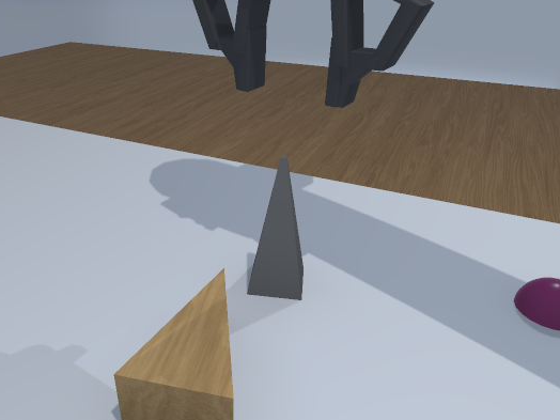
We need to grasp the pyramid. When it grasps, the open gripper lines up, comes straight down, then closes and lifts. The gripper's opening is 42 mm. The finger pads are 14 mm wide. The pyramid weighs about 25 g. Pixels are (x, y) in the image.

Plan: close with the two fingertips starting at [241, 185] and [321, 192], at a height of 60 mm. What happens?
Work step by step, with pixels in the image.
Way in: clear.
The fingers overlap it by 18 mm from their tips.
Width at the pads: 9 mm
Once gripped, the pads press on it about 10° from head-on.
Weight: about 25 g
Center of mass: [278, 250], 0 mm horizontally from the middle of where it's gripped
The pads can hold that.
Answer: It's held firmly, and lifts cleanly.
